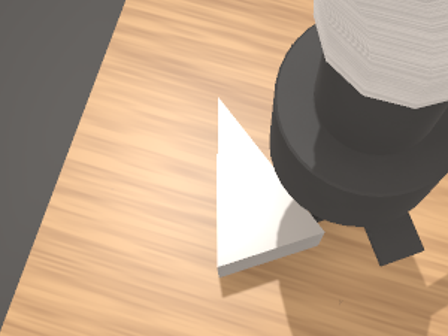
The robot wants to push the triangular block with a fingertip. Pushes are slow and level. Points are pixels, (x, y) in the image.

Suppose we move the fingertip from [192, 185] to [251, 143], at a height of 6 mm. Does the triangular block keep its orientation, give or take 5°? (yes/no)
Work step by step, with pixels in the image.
In the image, it goes mostly right.
The center of mass is at [252, 205]. Projected to the push's height, it's at [252, 210].
The push's line passes above the center of mass.
Pushing right, above the center of mass, turns it clockwise.
Answer: no
